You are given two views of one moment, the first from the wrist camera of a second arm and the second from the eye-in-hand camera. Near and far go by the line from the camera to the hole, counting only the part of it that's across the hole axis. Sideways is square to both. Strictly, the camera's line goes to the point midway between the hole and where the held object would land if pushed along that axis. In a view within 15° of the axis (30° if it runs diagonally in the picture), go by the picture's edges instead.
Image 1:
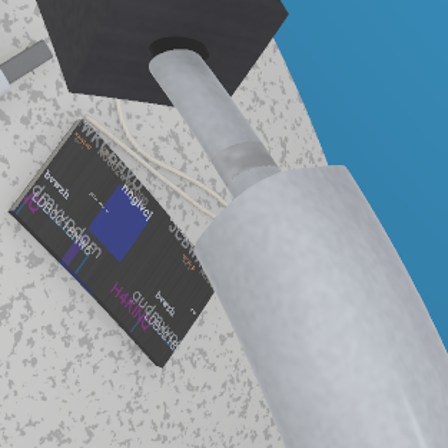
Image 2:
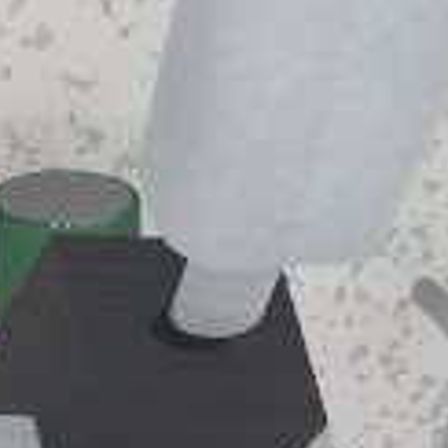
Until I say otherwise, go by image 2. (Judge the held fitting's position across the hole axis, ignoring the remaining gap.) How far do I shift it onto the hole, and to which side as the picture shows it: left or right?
0.8 mm to the left

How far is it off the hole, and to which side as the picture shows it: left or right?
0.8 mm to the right

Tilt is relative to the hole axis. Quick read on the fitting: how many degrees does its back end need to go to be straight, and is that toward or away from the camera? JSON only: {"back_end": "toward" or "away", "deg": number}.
{"back_end": "away", "deg": 11}

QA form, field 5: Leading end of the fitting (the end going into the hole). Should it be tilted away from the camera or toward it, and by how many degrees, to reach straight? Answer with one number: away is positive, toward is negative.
-11°

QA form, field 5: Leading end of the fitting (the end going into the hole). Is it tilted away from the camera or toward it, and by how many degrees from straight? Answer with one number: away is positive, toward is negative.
11°

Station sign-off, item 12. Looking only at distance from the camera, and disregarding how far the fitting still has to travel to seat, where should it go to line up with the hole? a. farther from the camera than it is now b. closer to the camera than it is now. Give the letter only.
b

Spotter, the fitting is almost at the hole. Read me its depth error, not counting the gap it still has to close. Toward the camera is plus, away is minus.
-0.9 mm

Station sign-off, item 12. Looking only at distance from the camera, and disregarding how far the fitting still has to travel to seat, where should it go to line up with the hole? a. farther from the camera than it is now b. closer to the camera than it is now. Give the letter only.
b

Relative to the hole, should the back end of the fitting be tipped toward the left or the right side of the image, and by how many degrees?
Toward the right side, 8 degrees
